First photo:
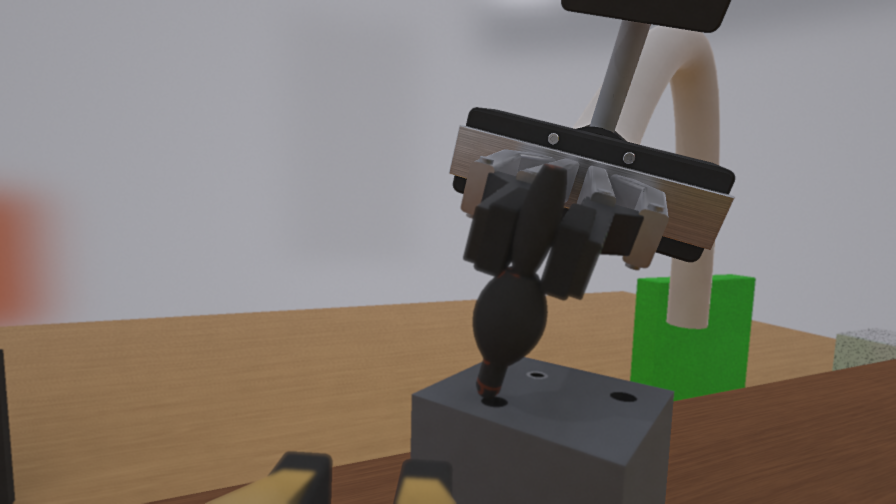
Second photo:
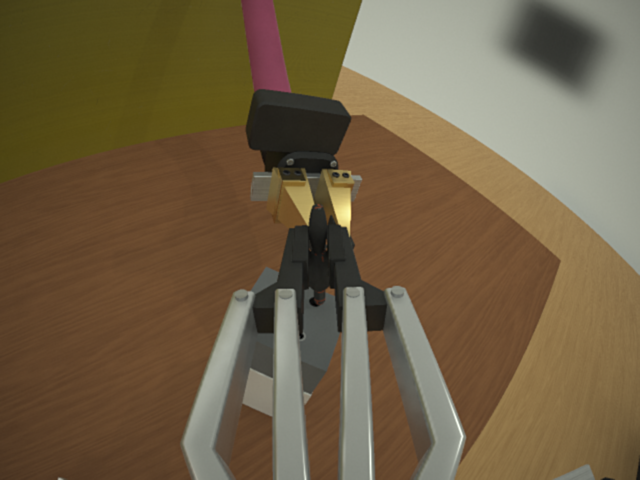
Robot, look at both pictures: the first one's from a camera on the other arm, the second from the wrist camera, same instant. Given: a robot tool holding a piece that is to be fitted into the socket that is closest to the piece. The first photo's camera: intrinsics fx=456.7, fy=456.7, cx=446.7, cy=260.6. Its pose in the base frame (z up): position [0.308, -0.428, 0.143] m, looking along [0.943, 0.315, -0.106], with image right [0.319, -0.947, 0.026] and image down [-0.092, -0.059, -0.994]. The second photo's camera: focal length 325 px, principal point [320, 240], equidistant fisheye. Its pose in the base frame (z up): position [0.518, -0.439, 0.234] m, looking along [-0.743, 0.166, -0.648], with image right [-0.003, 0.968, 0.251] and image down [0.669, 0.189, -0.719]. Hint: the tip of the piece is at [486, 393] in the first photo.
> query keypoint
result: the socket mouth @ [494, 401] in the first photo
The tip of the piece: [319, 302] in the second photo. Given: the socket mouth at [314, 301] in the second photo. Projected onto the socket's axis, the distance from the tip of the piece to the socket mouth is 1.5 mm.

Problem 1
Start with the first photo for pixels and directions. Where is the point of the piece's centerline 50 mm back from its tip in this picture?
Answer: [546, 196]
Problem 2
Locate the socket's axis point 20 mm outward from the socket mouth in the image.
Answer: [497, 320]
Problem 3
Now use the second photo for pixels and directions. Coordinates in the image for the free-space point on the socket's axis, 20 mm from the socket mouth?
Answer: [324, 278]
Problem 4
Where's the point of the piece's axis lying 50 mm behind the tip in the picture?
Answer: [317, 218]
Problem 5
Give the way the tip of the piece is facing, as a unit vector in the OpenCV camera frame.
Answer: [0.02, 0.85, 0.52]
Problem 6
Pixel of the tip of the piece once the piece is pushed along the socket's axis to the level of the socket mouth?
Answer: [319, 303]
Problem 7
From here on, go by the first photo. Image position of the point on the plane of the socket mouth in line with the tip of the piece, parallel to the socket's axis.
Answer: [485, 398]
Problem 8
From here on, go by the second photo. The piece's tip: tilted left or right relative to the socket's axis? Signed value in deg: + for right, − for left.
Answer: 18
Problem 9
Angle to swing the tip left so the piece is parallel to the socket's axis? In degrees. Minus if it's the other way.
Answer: 18
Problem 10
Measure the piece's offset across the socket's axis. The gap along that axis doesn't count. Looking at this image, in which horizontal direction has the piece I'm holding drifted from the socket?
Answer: To the right.
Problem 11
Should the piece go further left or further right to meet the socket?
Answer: left
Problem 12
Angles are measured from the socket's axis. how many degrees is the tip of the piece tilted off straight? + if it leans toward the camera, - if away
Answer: +6°
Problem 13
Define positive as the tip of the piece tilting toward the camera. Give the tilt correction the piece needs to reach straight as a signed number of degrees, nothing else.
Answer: -6
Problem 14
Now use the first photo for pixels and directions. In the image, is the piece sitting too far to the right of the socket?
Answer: No
